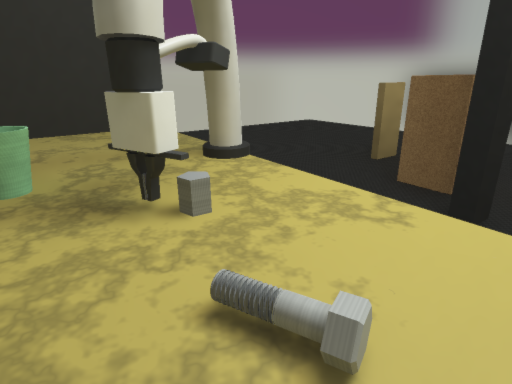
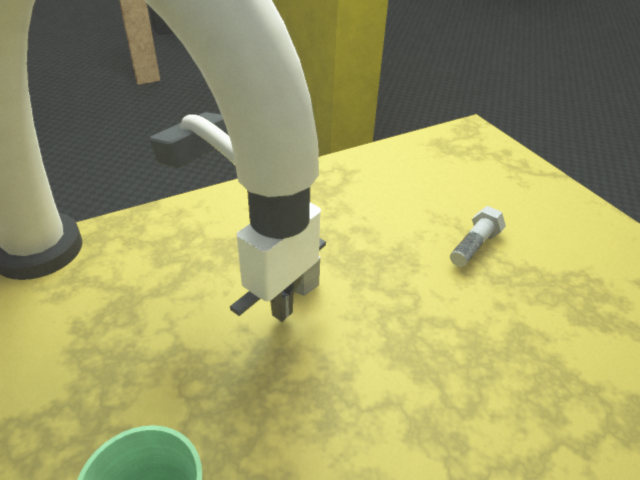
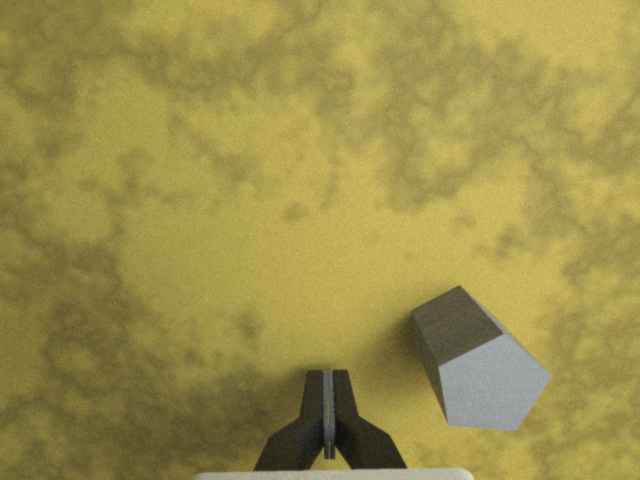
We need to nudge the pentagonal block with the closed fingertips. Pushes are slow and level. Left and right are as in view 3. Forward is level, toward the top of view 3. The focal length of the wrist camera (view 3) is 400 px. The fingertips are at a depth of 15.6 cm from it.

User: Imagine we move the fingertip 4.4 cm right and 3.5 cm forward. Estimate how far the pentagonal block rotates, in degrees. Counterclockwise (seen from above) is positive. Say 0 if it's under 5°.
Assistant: -43
